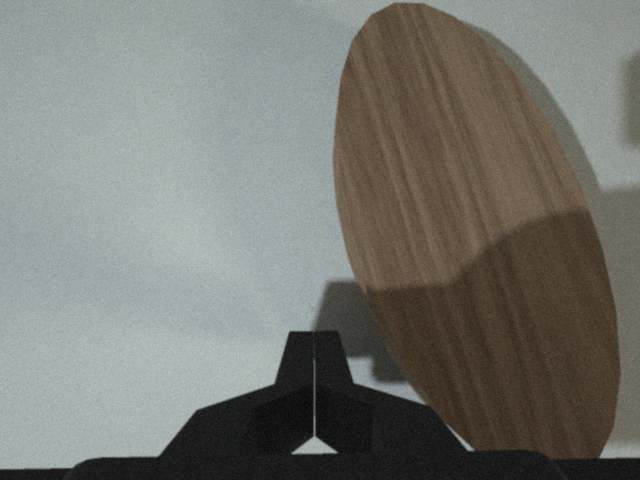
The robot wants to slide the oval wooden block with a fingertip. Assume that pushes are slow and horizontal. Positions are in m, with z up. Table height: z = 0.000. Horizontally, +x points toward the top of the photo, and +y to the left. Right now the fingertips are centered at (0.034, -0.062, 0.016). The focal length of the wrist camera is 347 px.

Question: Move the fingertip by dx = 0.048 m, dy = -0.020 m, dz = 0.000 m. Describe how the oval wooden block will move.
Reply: It slides, and turns clockwise by about 15° (seen from above).

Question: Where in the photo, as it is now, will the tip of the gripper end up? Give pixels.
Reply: (370, 212)

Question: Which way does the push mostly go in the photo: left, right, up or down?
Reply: up

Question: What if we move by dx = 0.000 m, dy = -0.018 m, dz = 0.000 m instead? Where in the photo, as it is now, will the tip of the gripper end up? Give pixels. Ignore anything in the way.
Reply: (368, 353)
